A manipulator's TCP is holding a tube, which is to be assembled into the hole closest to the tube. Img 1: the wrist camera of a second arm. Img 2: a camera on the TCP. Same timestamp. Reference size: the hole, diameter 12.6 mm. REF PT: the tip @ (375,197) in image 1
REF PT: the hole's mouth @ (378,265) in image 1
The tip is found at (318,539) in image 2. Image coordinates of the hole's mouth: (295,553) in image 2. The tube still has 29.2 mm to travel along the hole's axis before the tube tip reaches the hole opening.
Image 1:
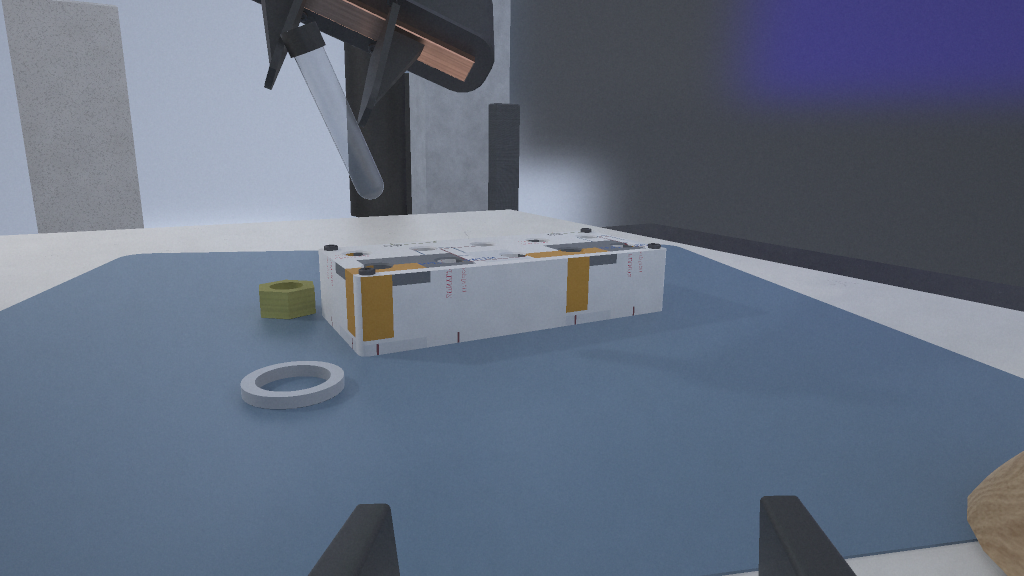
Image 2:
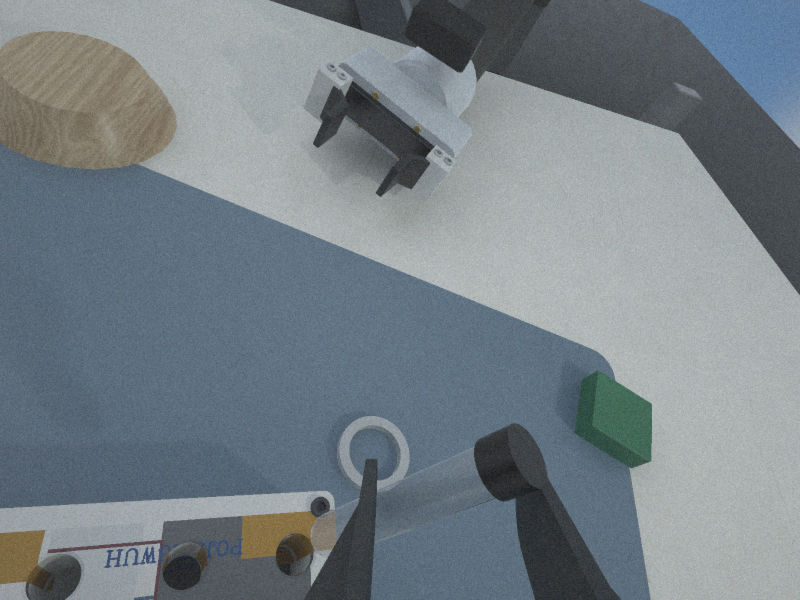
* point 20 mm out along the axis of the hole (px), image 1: (376,219)
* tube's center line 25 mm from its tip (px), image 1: (349,141)
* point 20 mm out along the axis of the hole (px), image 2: (310,544)
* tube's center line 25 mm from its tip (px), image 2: (380,514)
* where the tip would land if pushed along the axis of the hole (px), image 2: (295,554)
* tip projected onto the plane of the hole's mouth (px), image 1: (377,265)

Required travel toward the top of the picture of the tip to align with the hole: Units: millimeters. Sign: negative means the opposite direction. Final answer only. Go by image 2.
0

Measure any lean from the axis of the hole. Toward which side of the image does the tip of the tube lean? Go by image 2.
Left

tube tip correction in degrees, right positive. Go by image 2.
23

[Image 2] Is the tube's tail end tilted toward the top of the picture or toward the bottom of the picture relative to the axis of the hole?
up

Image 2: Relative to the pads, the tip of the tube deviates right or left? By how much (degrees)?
left, 44°
